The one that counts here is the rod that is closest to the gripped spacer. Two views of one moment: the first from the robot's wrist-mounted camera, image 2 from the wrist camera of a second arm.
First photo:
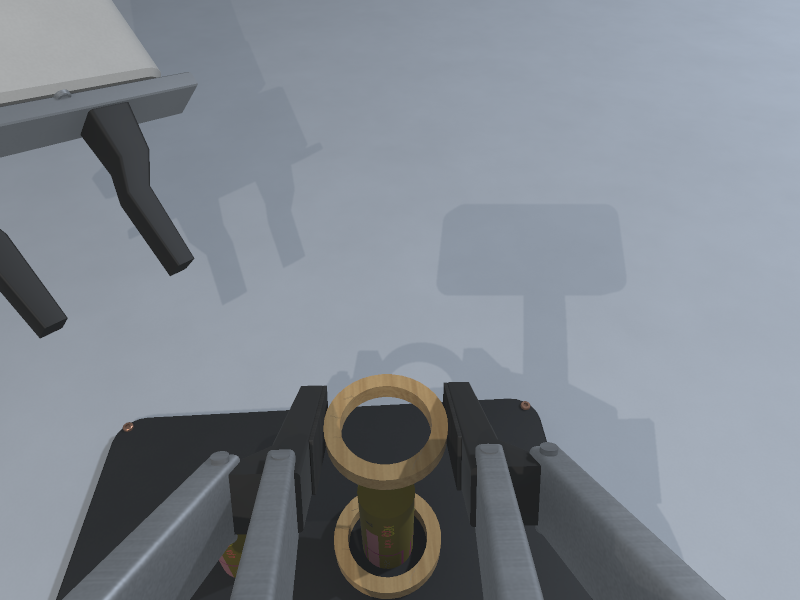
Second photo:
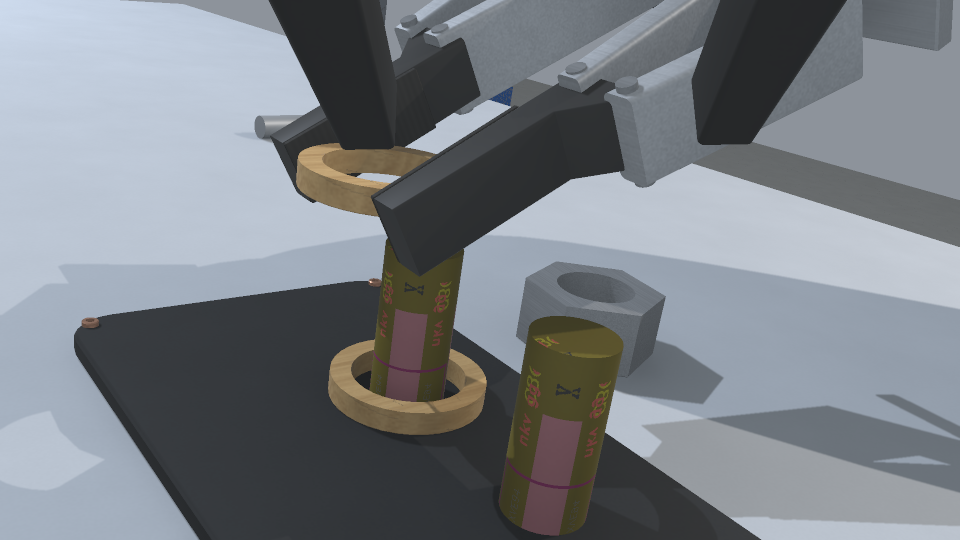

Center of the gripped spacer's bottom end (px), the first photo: (386, 433)
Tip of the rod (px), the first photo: (386, 490)
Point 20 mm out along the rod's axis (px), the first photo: (385, 458)
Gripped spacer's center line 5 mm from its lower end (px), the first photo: (385, 424)
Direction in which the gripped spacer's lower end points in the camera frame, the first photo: [0.00, 0.73, 0.69]
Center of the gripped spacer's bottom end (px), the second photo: (385, 191)
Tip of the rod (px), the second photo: (425, 245)
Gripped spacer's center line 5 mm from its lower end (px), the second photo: (387, 169)
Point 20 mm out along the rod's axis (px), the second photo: (435, 164)
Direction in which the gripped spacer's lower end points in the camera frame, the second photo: [-0.14, 0.93, 0.35]
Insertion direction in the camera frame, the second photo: [-0.14, 0.93, 0.35]
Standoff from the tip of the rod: 14.1 mm
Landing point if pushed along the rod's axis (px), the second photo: (379, 249)
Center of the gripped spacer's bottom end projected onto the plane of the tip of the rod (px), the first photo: (386, 456)

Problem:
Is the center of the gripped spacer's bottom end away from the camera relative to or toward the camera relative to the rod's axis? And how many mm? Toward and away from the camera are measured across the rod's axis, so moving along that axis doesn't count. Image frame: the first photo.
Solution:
Away, 12.4 mm

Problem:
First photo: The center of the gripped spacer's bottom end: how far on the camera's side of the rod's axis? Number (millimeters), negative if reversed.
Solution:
-12.4

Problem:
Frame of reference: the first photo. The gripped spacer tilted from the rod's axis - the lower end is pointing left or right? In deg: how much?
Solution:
0 degrees

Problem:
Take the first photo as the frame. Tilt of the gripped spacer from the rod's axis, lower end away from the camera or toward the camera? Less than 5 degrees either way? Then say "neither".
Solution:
neither

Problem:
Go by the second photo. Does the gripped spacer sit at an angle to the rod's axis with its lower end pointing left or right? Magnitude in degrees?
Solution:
0 degrees

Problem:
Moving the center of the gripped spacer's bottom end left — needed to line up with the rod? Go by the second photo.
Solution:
No

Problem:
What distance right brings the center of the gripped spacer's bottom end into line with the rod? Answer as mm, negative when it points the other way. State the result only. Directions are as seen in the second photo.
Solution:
10.6
